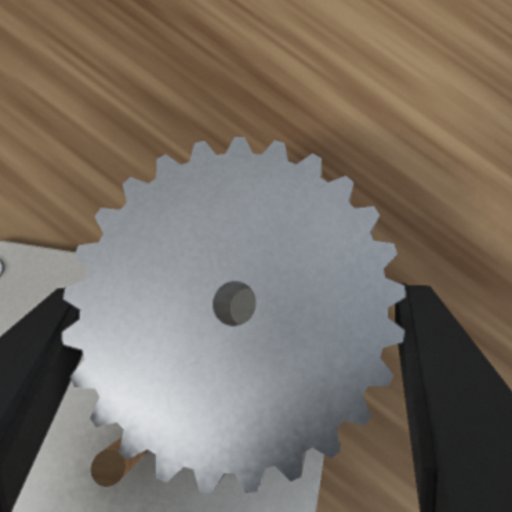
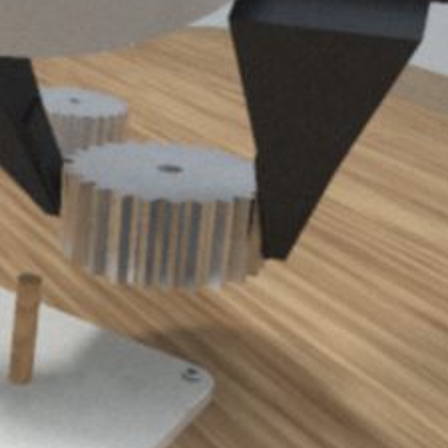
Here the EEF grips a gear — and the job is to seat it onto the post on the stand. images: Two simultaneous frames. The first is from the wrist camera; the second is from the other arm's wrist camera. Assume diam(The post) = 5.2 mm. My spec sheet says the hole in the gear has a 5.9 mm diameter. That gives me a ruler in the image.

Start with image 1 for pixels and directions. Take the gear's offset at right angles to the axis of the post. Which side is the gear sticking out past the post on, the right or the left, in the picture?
right
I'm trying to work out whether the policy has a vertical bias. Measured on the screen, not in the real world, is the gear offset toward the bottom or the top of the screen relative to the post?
Top
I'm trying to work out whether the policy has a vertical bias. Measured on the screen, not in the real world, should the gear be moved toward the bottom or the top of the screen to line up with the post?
Bottom
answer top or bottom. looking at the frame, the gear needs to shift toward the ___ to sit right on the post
bottom
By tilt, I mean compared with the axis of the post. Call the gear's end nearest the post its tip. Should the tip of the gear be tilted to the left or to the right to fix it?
The tip should be tilted to the left.
